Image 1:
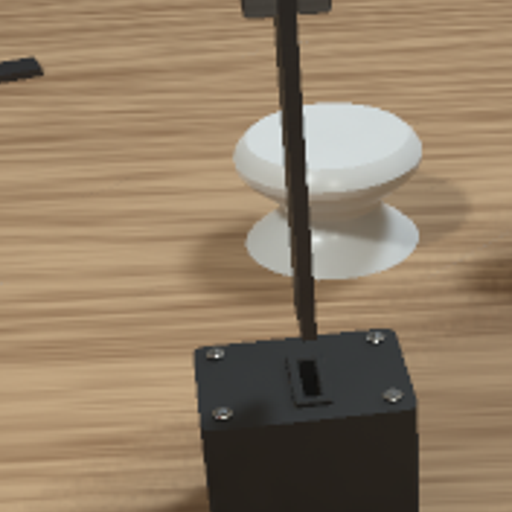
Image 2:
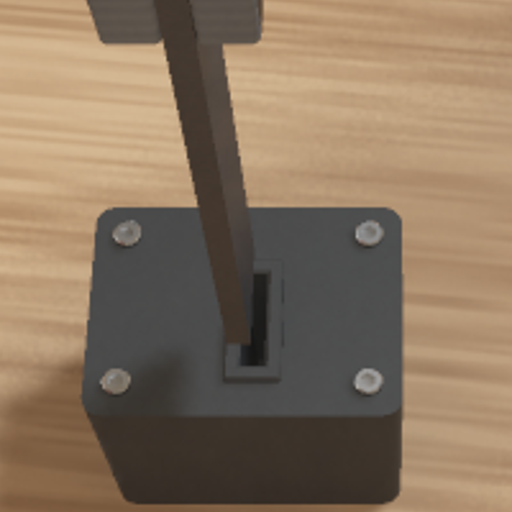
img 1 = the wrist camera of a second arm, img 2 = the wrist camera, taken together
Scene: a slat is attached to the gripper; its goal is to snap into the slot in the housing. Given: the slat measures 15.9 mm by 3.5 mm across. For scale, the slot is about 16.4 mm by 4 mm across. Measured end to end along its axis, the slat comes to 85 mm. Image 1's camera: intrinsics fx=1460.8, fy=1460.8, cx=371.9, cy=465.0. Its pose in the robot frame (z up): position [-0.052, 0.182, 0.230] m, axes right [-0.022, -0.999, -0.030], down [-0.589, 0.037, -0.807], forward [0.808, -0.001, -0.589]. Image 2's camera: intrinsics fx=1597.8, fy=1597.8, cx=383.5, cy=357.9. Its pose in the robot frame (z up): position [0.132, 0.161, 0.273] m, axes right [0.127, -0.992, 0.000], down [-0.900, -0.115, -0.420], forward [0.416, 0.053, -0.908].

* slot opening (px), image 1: (308, 376)
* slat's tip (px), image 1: (305, 323)
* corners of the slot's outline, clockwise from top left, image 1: (296, 359), (313, 358), (321, 394), (304, 396)
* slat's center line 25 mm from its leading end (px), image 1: (299, 224)
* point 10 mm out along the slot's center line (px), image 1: (306, 340)
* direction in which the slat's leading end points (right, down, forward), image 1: [0.03, 0.81, 0.59]
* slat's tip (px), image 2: (241, 296)
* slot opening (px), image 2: (253, 317)
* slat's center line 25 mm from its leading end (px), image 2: (225, 212)
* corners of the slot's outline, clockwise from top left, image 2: (243, 272), (267, 272), (264, 364), (239, 364)
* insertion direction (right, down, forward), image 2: [0.00, 0.42, 0.91]
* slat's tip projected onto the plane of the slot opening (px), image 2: (250, 347)
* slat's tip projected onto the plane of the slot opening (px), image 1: (310, 389)

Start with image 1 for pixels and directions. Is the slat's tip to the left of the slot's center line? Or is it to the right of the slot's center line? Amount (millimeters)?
0.1 mm right

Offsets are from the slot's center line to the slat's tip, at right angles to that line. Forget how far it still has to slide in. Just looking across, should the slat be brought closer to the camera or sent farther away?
farther away

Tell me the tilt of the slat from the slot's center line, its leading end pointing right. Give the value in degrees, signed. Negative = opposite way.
0
